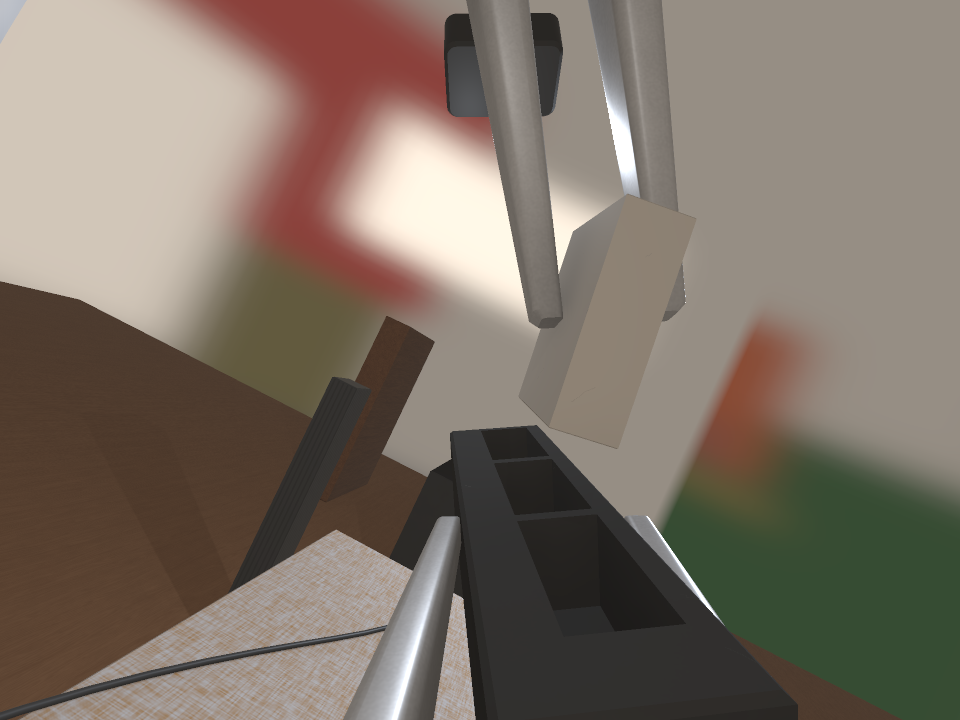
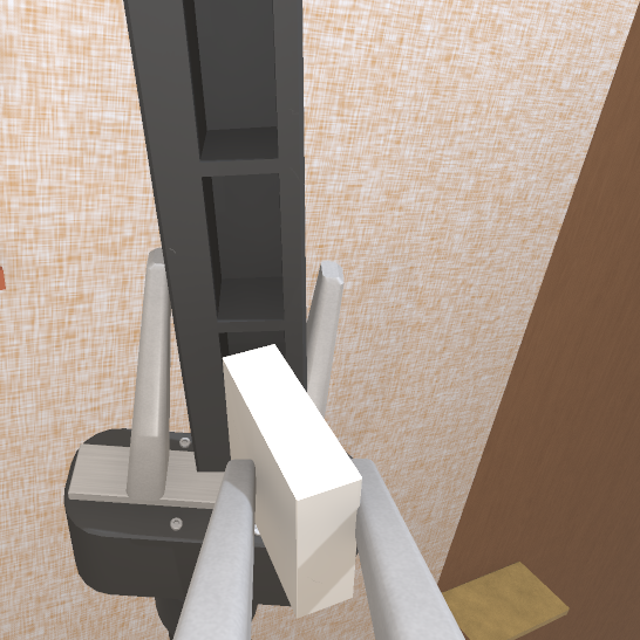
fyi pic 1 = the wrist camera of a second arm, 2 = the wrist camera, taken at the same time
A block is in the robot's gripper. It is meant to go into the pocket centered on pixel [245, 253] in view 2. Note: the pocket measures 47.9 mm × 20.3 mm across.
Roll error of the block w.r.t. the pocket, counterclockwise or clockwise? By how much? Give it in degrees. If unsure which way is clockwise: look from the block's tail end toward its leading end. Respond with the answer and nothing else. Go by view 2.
1° clockwise
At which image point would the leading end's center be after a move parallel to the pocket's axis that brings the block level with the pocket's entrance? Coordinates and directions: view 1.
[564, 528]
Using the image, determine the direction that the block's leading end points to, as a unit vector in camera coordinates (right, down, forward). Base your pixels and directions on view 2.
[-0.32, -0.49, 0.81]
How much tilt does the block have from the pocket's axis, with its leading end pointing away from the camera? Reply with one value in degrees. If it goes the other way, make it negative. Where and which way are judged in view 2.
2
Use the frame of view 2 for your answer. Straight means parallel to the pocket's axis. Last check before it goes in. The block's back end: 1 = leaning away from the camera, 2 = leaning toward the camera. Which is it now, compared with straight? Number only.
2
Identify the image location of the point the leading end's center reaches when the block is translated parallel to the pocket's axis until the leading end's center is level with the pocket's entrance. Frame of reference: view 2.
[253, 348]
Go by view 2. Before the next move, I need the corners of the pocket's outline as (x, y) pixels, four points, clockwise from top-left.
[201, 176], [279, 173], [284, 320], [217, 322]
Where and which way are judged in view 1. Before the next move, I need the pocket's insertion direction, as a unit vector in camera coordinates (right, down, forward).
[0.05, 0.99, 0.09]
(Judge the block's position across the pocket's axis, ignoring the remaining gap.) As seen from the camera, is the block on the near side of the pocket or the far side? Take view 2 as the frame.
far
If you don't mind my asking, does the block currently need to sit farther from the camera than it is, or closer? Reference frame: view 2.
closer
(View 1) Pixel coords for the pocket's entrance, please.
[536, 482]
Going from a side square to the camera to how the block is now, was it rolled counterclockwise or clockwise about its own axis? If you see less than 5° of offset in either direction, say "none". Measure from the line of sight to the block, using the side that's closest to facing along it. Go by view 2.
clockwise
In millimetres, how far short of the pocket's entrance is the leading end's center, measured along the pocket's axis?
26.4 mm
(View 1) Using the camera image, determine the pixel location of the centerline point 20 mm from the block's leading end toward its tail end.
[587, 337]
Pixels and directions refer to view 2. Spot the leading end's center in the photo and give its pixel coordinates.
[251, 409]
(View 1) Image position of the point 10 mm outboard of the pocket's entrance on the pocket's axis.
[534, 450]
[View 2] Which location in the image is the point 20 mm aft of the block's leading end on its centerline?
[279, 462]
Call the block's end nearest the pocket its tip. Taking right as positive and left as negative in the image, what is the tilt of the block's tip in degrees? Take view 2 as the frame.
-21°
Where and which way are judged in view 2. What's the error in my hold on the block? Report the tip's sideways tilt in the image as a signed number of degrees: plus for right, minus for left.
-21°
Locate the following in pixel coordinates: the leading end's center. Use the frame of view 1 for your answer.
[559, 419]
